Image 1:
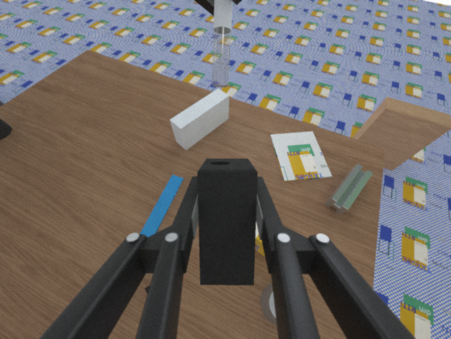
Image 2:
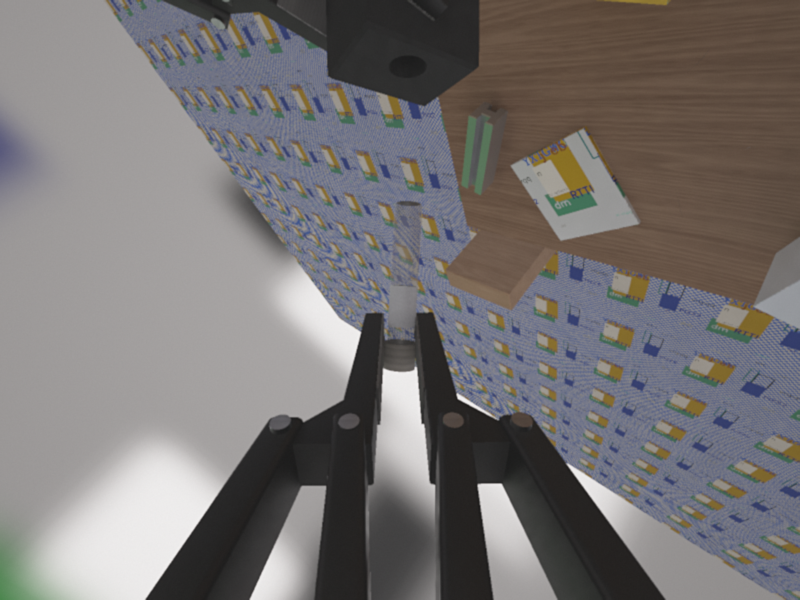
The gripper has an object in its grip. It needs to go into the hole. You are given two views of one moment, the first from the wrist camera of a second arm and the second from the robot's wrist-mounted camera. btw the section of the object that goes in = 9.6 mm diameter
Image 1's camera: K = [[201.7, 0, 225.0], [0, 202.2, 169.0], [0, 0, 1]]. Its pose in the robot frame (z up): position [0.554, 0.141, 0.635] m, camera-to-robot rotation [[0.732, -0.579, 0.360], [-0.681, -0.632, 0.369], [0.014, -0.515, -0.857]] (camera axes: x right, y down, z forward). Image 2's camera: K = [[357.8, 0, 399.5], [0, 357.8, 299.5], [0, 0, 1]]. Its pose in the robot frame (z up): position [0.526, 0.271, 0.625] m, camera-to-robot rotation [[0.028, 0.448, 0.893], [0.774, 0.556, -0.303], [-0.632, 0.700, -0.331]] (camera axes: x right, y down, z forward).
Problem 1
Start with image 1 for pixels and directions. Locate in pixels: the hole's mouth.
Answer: (219, 163)

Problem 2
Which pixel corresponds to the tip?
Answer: (220, 86)

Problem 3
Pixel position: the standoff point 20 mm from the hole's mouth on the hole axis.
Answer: (219, 130)

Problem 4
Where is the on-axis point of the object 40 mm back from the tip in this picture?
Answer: (223, 5)

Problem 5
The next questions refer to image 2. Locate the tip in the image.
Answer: (408, 203)

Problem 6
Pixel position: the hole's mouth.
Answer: (407, 67)

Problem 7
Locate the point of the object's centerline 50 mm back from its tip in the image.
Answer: (400, 345)

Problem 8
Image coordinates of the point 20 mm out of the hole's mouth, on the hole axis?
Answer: (408, 127)

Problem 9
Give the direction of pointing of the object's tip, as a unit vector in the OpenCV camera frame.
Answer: [0.06, -1.00, -0.07]

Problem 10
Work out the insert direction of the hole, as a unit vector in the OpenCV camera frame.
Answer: [-0.01, -1.00, -0.05]

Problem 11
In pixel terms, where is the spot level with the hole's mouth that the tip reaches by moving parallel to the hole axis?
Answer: (407, 68)

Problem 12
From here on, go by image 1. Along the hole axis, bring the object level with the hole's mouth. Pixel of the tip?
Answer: (220, 163)

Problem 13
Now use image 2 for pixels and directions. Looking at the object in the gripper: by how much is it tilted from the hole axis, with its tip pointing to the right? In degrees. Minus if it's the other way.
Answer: 4

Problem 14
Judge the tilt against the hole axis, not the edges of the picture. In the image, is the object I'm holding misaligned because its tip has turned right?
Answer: Yes

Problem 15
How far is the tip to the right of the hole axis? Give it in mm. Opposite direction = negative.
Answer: 0.0

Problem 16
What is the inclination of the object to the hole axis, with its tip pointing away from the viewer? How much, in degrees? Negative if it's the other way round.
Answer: -1

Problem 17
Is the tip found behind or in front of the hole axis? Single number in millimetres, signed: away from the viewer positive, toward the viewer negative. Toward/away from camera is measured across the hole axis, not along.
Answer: 0.5

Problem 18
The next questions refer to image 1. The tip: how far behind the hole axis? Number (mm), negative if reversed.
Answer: 0.3

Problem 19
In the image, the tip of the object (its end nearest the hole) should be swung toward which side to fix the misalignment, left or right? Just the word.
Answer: right

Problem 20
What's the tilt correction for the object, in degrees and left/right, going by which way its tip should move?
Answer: 3° right
